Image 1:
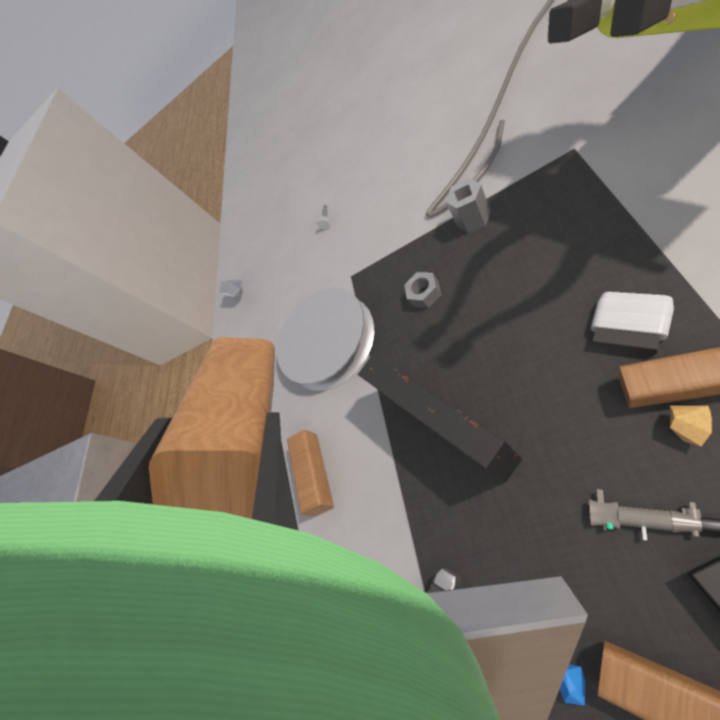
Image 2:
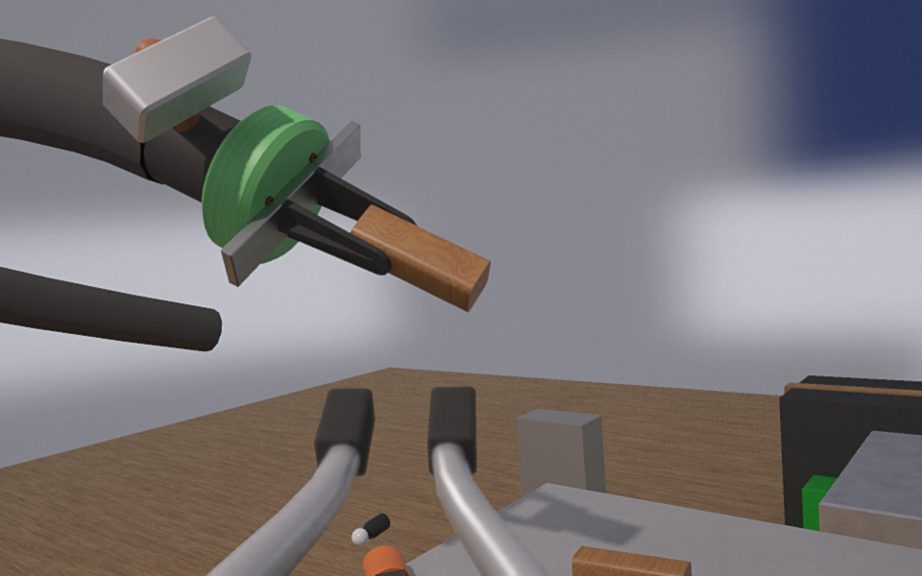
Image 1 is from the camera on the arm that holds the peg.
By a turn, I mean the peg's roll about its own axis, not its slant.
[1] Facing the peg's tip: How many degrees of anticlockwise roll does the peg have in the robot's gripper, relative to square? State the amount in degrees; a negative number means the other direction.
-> 4.6
